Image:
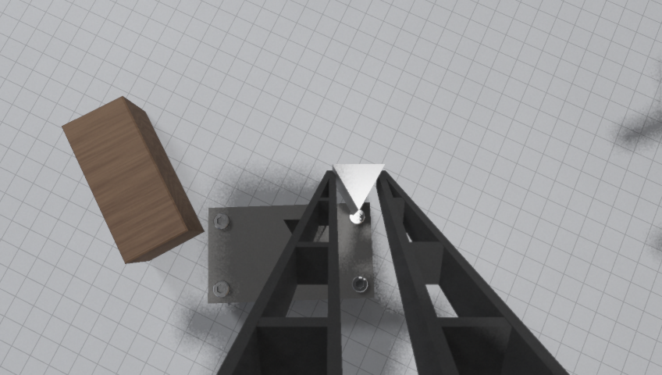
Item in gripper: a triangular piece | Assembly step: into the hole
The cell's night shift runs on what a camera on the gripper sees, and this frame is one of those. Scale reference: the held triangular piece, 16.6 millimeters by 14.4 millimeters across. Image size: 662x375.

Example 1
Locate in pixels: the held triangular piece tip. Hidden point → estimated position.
(353, 191)
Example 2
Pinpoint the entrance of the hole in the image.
(307, 232)
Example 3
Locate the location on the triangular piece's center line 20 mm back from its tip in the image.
(356, 184)
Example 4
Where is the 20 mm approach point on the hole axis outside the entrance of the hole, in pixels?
(304, 231)
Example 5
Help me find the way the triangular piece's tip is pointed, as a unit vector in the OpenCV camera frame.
[0.00, 0.13, 0.99]
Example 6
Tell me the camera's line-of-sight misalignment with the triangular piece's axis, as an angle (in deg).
8
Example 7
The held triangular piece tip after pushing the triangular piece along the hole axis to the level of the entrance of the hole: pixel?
(352, 192)
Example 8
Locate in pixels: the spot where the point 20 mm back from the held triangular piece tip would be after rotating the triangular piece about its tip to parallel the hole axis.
(356, 184)
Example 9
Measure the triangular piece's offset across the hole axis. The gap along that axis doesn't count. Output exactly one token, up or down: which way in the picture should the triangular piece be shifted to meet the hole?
down
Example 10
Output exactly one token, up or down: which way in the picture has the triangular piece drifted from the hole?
up
